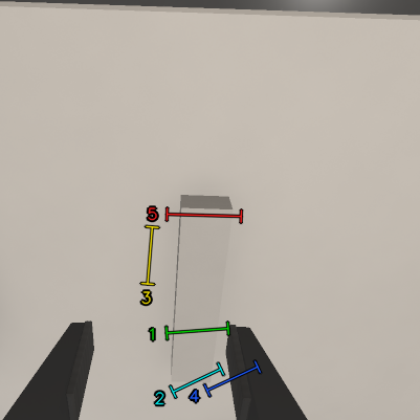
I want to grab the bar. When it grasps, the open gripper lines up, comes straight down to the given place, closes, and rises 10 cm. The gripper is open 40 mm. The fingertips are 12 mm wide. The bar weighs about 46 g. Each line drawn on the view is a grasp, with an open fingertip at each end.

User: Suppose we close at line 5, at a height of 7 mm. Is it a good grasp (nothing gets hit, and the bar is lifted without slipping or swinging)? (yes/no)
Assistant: yes
